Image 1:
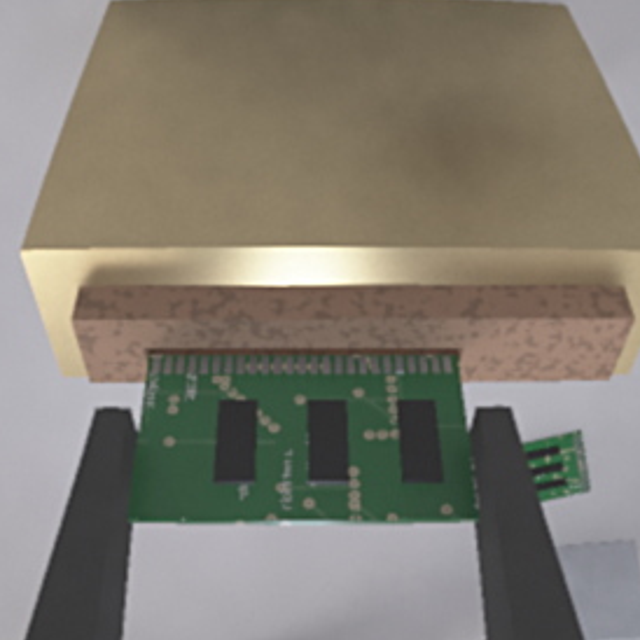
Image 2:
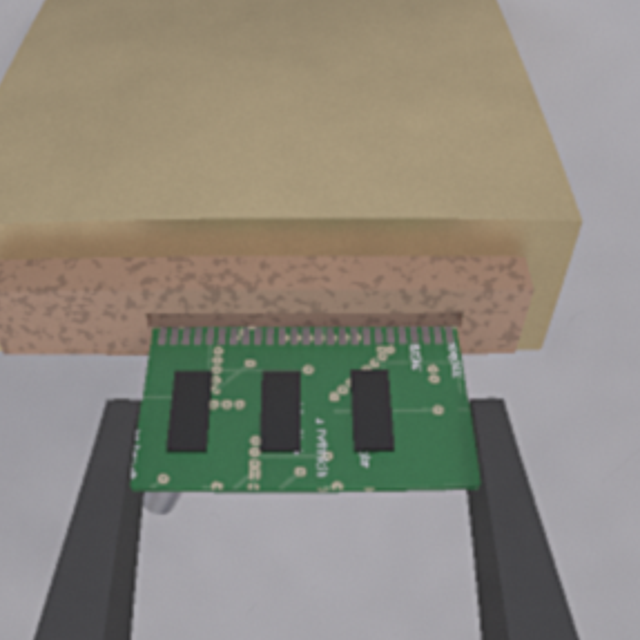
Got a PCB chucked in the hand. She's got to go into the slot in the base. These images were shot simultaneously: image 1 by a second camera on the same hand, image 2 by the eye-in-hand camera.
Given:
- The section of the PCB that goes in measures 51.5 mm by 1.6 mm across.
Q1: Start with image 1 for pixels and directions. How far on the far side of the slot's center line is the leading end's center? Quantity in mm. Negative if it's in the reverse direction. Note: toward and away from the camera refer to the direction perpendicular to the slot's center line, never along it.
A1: -0.9

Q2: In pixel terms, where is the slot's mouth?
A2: x=303, y=355

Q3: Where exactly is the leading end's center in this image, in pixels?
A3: x=303, y=357

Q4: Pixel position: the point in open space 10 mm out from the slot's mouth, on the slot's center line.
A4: x=303, y=404

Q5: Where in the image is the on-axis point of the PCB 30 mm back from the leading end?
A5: x=303, y=517

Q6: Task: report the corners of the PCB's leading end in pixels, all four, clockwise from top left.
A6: x=152, y=354, x=454, y=353, x=452, y=359, x=154, y=360

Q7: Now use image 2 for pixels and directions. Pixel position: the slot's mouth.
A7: x=304, y=320

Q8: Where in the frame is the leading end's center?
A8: x=304, y=329

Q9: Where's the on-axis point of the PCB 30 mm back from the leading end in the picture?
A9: x=305, y=485

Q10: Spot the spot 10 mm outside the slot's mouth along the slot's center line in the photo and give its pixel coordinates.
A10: x=304, y=368

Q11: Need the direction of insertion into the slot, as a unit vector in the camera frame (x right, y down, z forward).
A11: [-0.01, -0.76, 0.65]

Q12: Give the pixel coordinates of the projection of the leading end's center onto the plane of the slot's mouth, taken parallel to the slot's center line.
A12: x=304, y=324

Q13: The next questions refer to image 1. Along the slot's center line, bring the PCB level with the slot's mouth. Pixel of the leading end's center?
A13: x=303, y=352

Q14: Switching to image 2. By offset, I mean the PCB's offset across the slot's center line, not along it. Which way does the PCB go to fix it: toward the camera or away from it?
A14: Toward the camera, 0.9 mm.

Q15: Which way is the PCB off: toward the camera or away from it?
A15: Away from the camera, 0.9 mm.
